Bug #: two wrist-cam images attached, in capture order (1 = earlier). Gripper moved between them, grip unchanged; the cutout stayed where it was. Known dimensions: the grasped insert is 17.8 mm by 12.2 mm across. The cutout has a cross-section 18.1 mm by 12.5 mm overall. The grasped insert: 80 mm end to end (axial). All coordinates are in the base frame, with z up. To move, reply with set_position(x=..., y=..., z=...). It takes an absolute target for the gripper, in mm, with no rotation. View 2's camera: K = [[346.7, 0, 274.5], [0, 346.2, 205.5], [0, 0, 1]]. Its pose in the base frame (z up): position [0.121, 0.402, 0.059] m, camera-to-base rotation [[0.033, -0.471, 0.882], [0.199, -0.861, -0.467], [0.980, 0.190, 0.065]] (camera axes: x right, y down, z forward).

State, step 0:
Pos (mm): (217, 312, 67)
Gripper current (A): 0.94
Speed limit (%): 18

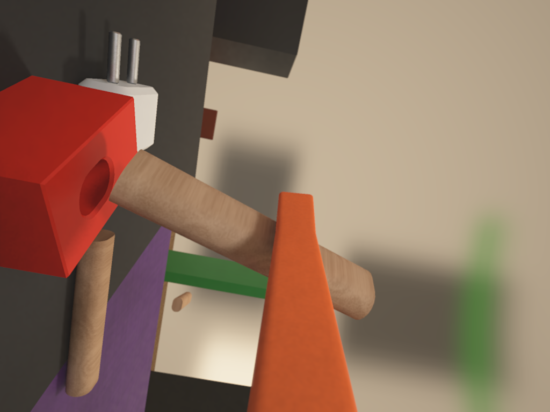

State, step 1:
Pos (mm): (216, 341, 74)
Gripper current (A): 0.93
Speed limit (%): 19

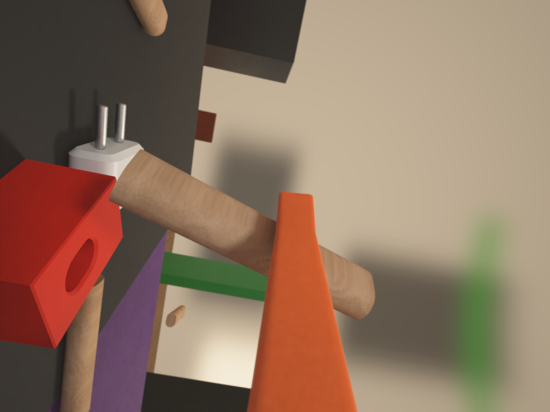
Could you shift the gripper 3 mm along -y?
set_position(x=216, y=338, z=74)

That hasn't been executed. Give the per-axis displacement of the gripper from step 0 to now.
(-1, 29, 7)
